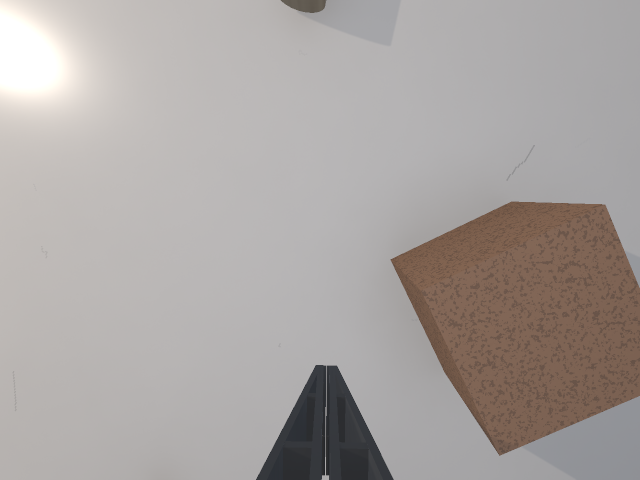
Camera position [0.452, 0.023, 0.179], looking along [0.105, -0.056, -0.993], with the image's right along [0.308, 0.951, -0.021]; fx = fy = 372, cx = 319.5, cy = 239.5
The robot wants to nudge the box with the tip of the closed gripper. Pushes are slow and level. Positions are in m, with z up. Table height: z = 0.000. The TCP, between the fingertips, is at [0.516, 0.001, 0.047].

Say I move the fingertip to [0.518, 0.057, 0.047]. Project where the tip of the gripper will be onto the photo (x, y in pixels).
[473, 340]

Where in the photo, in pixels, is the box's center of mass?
[506, 308]

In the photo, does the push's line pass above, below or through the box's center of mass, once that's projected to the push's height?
Through it

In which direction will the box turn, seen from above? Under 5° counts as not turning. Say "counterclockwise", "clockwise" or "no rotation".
no rotation
